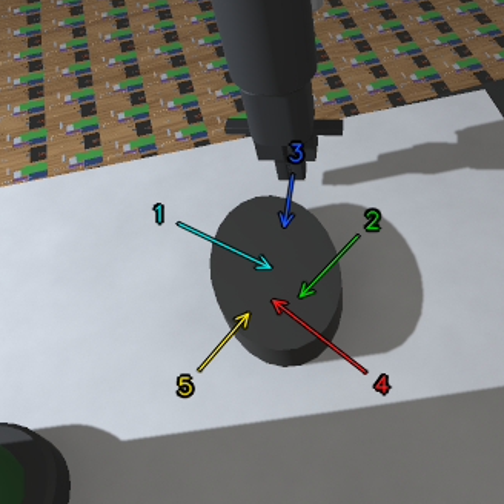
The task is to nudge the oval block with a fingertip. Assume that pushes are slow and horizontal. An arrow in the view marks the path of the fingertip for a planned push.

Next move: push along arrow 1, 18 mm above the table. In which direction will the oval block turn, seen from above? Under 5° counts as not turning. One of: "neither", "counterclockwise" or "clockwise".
neither

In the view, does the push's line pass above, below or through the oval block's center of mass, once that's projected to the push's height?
Through it

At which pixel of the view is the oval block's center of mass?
(277, 275)

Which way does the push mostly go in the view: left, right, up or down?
right
